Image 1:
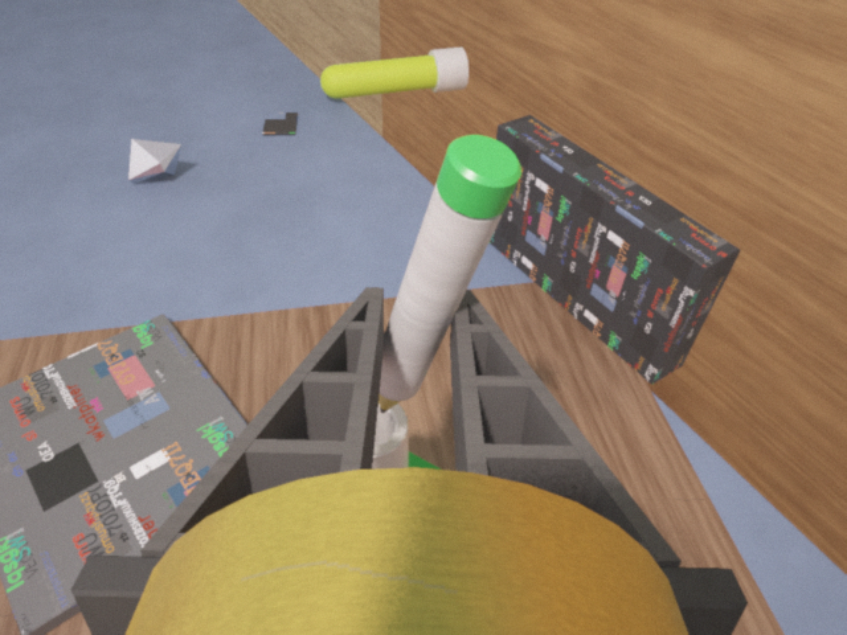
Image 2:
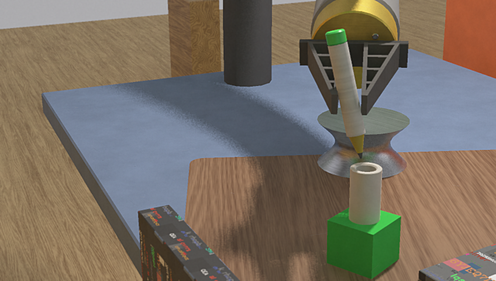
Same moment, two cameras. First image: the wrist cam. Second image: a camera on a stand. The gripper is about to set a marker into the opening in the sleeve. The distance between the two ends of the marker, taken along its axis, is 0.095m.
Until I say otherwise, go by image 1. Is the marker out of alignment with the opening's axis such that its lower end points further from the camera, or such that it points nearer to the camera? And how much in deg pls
7° further

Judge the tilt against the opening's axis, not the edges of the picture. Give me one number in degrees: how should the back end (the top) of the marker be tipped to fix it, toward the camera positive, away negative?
-7°

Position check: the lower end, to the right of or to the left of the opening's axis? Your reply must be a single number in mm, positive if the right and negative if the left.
3.8

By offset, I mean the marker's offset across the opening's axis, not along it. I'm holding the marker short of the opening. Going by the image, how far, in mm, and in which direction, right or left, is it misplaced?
3.8 mm, right

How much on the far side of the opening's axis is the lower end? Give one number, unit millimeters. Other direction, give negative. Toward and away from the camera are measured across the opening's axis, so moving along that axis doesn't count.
-0.7

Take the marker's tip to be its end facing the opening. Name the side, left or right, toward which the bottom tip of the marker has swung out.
left

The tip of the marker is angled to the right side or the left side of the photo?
It is angled to the left side.
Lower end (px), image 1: x=382, y=411
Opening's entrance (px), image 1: x=370, y=424
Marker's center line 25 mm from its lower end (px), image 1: x=401, y=366
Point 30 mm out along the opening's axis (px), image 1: x=366, y=360
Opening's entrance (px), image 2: x=366, y=167
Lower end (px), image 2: x=361, y=158
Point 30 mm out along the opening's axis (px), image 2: x=367, y=129
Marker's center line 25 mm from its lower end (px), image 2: x=354, y=125
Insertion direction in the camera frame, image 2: [0.02, 0.94, 0.33]
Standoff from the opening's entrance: 7.1 mm
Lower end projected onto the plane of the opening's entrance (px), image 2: x=360, y=167
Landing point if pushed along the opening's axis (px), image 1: x=383, y=425
